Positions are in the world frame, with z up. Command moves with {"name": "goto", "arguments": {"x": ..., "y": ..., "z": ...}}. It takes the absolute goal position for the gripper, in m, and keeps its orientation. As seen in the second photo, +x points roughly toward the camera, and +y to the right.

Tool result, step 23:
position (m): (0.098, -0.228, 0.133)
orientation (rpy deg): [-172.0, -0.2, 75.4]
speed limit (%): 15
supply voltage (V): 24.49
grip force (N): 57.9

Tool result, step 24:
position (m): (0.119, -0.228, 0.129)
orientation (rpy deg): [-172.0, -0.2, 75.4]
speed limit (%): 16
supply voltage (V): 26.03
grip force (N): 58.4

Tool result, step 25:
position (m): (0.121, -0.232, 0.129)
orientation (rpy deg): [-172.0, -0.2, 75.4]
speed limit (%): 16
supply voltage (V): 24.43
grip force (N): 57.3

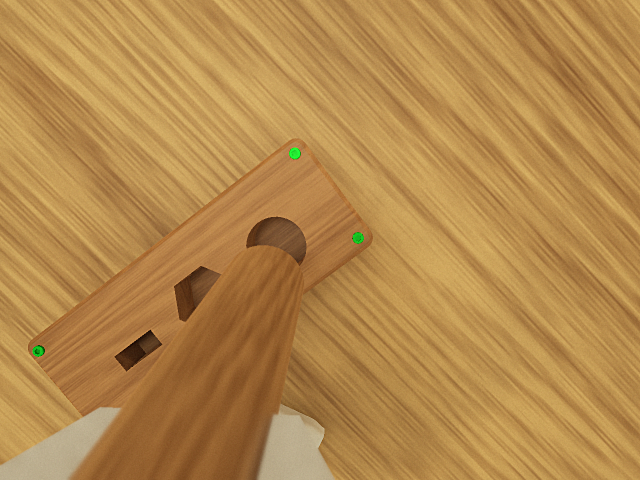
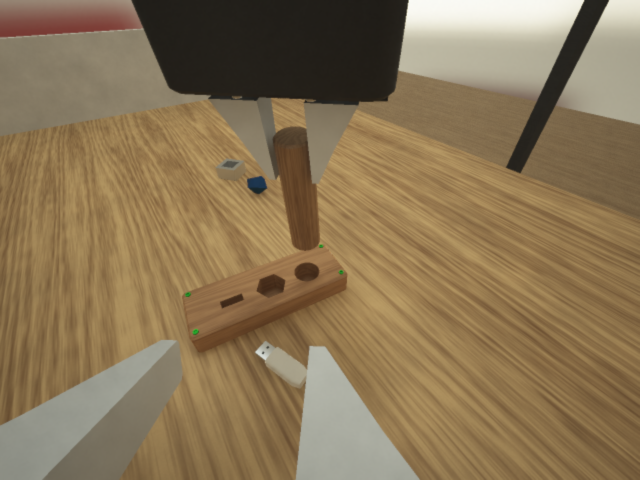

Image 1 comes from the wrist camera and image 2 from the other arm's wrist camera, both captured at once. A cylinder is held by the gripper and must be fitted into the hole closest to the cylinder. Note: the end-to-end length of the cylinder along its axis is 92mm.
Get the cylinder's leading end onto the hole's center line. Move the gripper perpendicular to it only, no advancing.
{"name": "goto", "arguments": {"x": 0.116, "y": -0.233, "z": 0.129}}
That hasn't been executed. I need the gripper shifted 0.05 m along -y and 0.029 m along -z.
{"name": "goto", "arguments": {"x": 0.121, "y": -0.282, "z": 0.100}}
